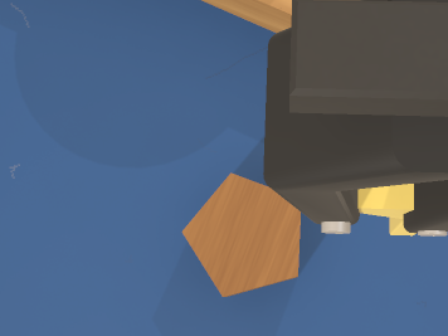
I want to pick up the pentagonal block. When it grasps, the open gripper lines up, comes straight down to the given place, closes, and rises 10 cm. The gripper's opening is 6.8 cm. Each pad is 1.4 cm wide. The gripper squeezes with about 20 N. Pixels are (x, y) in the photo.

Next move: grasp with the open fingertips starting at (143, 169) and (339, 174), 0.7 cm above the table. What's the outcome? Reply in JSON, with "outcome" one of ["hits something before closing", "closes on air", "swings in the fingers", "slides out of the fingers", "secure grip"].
{"outcome": "slides out of the fingers"}
